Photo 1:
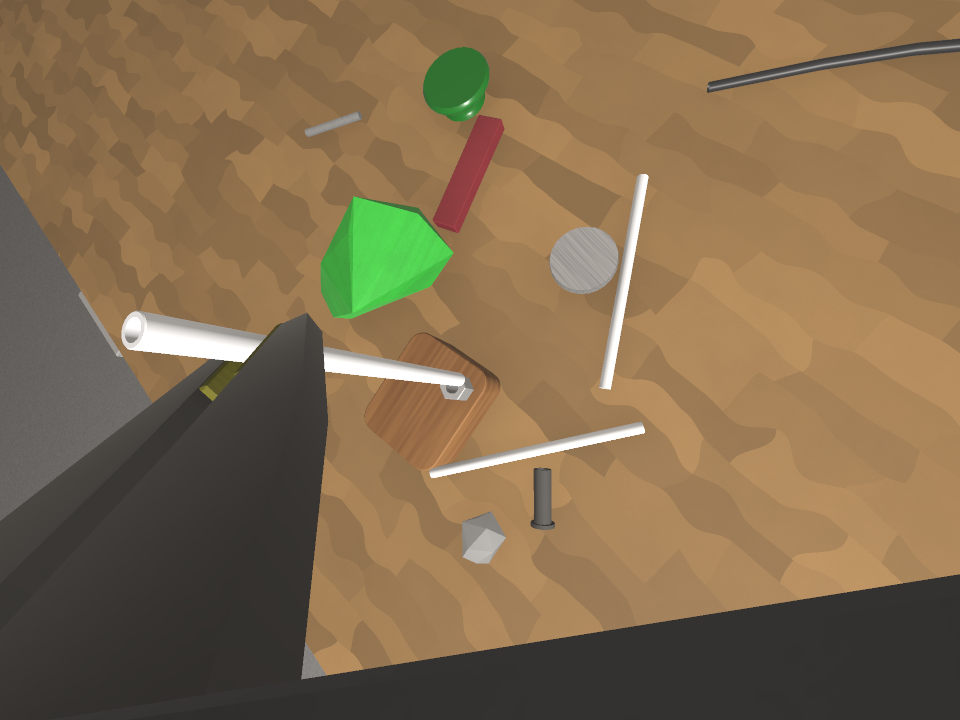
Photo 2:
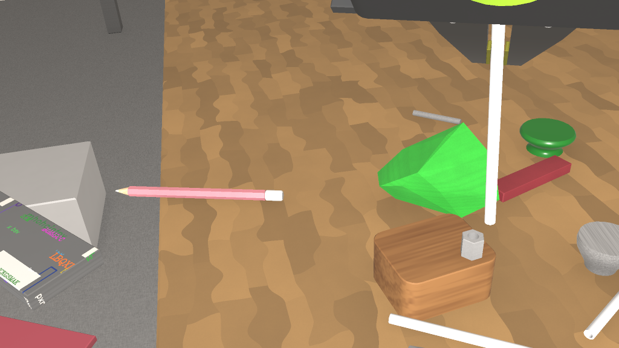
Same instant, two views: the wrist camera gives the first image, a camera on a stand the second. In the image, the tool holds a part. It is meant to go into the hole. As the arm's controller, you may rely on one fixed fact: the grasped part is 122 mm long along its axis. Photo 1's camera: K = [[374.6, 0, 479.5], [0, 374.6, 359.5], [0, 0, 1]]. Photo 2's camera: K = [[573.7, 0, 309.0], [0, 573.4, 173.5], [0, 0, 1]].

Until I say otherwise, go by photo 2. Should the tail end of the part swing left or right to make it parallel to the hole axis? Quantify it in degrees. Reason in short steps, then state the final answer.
Tip at x=489, y=221
50 mm back along its center line: x=493, y=145
If it were straight, that would be at x=500, y=146
The difference has a component of 7.3 px left
At about 1.99 px/mm, that's 7.3 / 1.99 = 3.7 mm
Its tail end leans asin(3.7 / 50) = 4° that way, so its tip points right
Final answer: right, 4 degrees
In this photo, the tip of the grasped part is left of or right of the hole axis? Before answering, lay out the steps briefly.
Tip at x=489, y=221, hole at x=473, y=235
Gap along the axis ≈ 12.0 mm
Pushed straight in, it lands at x=487, y=238
Its miss has a component of 14.5 px right
Scale that way ≈ 1.78 px/mm
Offset = 14.5 / 1.78 = 8.1 mm
Final answer: right
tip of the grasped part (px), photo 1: x=458, y=379
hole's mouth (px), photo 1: x=452, y=386
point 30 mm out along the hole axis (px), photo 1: x=426, y=382
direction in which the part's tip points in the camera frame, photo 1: [0.35, 0.11, 0.93]
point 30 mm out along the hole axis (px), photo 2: x=478, y=194
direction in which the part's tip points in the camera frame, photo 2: [0.13, 0.85, 0.52]
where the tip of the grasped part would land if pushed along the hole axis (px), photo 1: x=467, y=381
